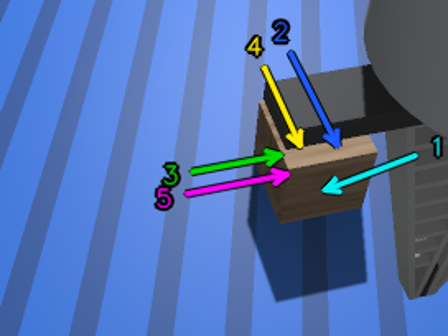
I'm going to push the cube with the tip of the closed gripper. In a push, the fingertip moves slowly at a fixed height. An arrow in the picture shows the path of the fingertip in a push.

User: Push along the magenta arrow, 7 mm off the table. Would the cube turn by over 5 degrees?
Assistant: No.
